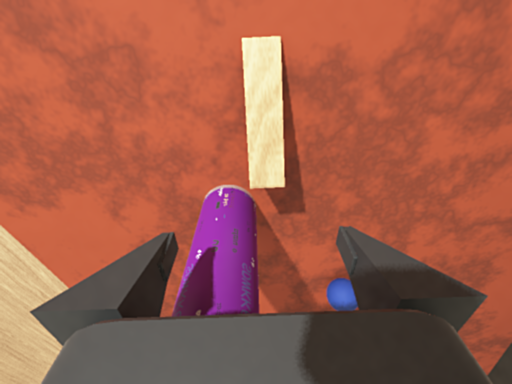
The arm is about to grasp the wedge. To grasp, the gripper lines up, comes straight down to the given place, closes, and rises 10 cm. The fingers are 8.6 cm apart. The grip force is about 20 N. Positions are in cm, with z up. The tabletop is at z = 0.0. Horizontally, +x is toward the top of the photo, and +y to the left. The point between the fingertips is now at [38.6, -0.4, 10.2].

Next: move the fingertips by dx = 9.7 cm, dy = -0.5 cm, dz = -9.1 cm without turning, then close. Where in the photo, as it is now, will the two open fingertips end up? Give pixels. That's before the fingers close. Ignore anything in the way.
[194, 25] and [330, 21]

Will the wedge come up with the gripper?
No.
